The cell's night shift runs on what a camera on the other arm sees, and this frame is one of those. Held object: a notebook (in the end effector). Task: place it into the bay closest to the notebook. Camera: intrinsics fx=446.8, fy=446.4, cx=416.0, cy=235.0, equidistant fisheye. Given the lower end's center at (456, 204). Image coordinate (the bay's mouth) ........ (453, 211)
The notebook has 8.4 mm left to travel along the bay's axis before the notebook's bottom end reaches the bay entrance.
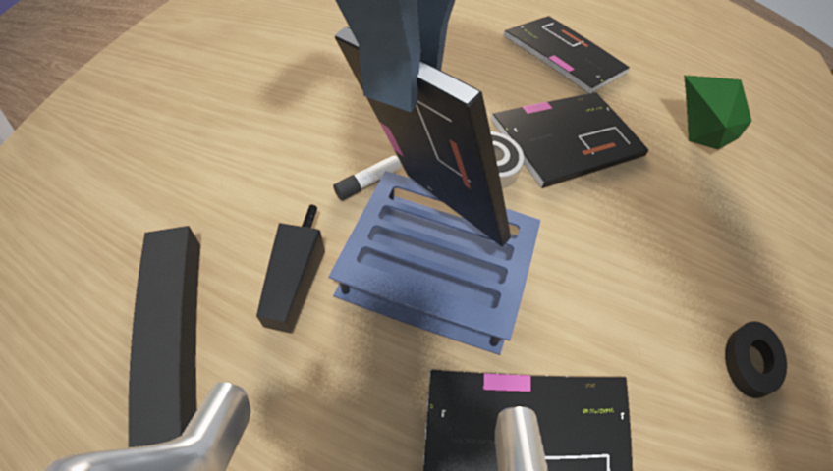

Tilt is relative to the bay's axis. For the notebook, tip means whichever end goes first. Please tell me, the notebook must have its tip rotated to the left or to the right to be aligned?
To the left.

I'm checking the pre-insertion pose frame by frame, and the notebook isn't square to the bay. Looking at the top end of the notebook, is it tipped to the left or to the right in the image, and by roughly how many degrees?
To the left, about 16.2°

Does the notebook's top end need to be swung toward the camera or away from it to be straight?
The top end needs to be swung away from the camera.

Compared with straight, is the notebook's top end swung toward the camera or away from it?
The top end is swung toward the camera.

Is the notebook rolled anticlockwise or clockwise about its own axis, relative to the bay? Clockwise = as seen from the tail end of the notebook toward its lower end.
clockwise

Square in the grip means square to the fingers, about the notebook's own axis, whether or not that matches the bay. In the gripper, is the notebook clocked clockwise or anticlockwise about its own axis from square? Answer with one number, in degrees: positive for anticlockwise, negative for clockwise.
-22.2

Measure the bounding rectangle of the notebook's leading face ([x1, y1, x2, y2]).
[407, 167, 510, 246]

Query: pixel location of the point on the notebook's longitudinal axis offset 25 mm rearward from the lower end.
(447, 180)

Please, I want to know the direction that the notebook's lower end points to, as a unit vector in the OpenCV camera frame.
[0.26, 0.42, 0.87]

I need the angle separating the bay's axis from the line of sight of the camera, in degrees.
37.5

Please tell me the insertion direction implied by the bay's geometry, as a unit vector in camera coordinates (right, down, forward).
[-0.05, 0.55, 0.83]

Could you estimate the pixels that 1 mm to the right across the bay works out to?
1.7

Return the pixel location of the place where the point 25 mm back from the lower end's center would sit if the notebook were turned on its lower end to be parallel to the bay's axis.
(462, 174)

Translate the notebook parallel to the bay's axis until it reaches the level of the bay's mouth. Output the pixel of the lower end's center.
(454, 213)

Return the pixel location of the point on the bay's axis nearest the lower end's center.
(455, 202)
